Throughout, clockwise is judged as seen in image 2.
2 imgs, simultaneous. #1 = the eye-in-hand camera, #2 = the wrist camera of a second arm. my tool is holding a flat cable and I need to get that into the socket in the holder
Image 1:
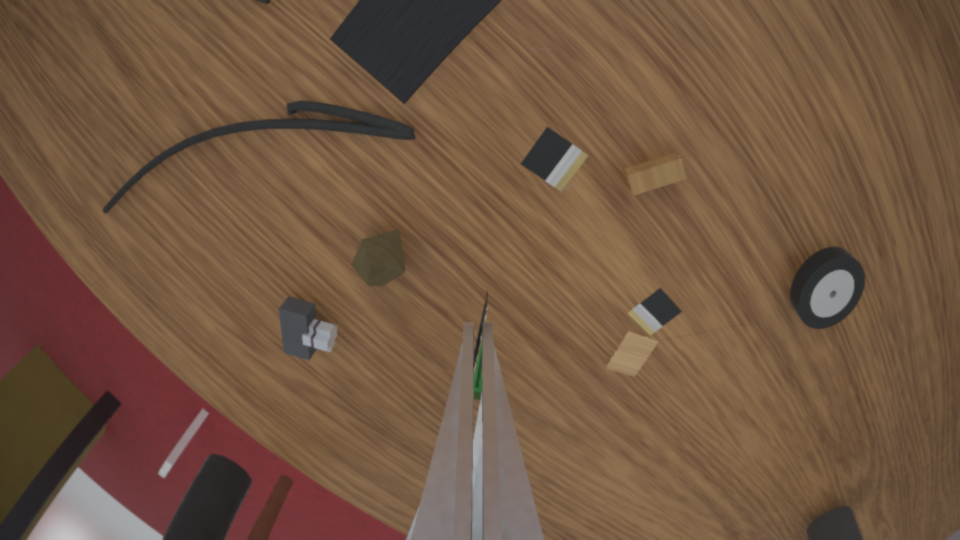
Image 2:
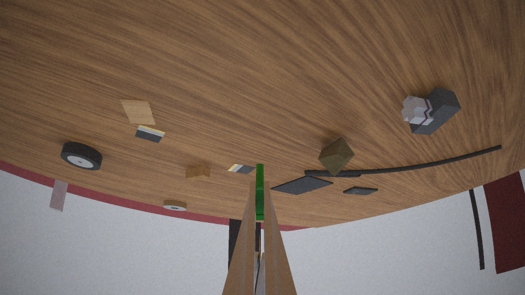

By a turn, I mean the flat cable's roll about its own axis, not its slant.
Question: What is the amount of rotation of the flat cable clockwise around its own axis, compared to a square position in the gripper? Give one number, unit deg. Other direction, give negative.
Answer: -11
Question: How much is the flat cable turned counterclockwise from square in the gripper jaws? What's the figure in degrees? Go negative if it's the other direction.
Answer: +11
